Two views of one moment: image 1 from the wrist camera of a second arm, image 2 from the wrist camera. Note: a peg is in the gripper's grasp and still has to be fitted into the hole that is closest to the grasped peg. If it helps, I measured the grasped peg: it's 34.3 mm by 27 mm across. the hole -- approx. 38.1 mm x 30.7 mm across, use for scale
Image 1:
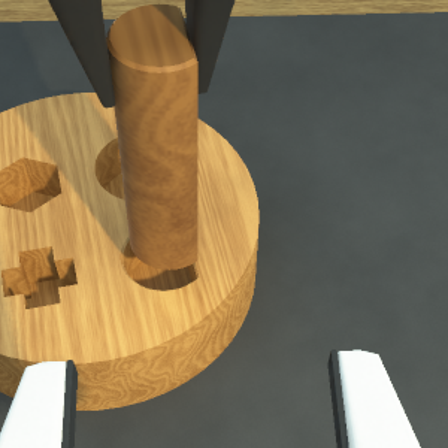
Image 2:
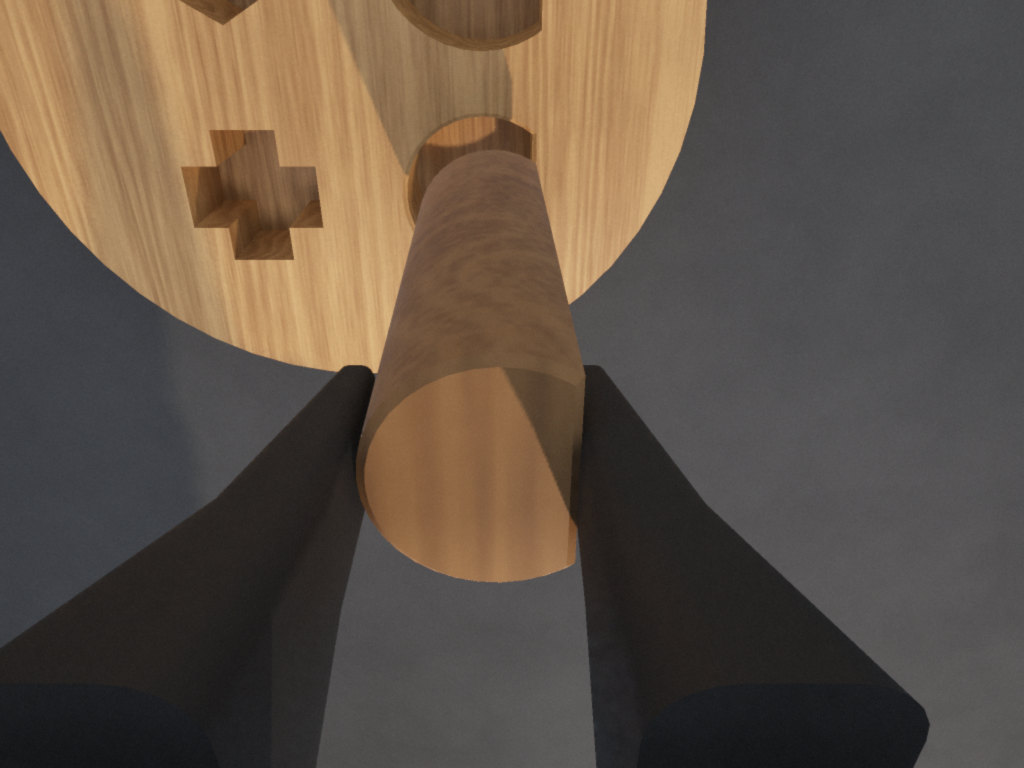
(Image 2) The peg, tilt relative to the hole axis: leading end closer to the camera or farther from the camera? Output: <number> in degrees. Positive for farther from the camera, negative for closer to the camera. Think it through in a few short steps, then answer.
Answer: Leading end at (493, 223)
50 mm back along its center line: (495, 312)
If it were straight, that would be at (486, 315)
The difference has a component of 3.1 px closer to the camera
At about 5.15 px/mm, that's 3.1 / 5.15 = 0.6 mm
Its back end leans asin(0.6 / 50) = 1° that way, so its leading end points farther from the camera
Answer: 1
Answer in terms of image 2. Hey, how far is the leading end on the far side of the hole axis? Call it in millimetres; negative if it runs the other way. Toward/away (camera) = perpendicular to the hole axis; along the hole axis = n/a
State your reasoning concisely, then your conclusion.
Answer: Image 2: leading end at (493, 223), hole at (484, 197)
Image 1: leading end at (169, 240), hole at (164, 255)
Let g be the gap along the axis, d the offset away from image 2's camera, and s the offset to the right in image 2
s ≈ 2.7 mm
In image 2 it looks 5.5 mm out along the axis: 0.29 g + 0.96 d - 0.02 s = 5.5
In image 1 it looks 5.9 mm out along the axis: 0.64 g - 0.77 d = 5.9
Solving: g = 11.9 mm, d = 2.2 mm
Answer: 2.2
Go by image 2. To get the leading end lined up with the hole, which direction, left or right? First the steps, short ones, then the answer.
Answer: Leading end at (493, 223), hole at (484, 197)
Gap along the axis ≈ 12.0 mm
Pushed straight in, it lands at (494, 207)
Its miss has a component of 10.8 px right
Scale that way ≈ 4.06 px/mm
Offset = 10.8 / 4.06 = 2.7 mm
Answer: Left
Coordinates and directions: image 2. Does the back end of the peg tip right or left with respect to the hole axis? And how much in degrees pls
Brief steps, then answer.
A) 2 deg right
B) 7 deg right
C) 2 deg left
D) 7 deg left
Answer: Leading end at (493, 223)
50 mm back along its center line: (495, 312)
If it were straight, that would be at (486, 315)
The difference has a component of 8.2 px right
At about 5.68 px/mm, that's 8.2 / 5.68 = 1.4 mm
Its back end leans asin(1.4 / 50) = 2° that way, so its leading end points left
Answer: A
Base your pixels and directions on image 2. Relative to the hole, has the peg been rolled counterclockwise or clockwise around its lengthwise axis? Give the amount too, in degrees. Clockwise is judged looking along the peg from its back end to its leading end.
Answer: 0 deg
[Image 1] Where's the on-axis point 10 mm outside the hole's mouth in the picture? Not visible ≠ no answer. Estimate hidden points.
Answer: (163, 240)
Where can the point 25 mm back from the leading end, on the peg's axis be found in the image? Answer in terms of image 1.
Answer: (167, 199)
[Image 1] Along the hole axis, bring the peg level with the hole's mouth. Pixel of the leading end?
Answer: (170, 258)
